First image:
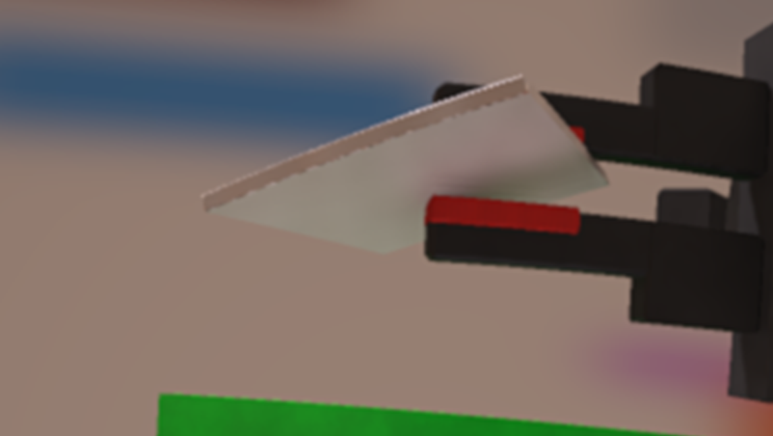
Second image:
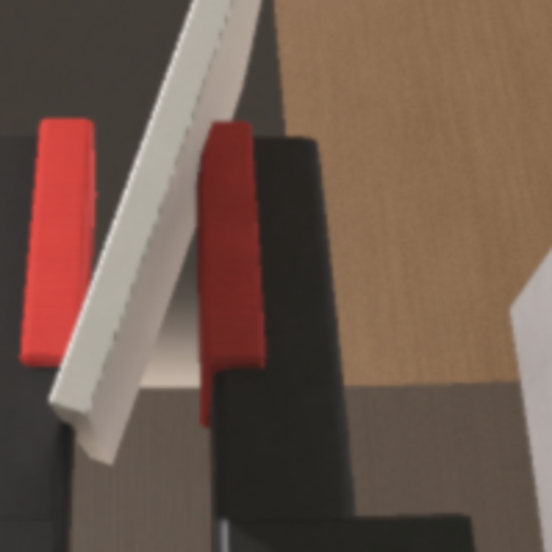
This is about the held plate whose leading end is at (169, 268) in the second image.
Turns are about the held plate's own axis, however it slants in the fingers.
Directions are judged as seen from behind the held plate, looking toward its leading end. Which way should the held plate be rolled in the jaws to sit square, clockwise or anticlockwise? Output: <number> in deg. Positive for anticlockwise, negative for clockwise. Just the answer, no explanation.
18
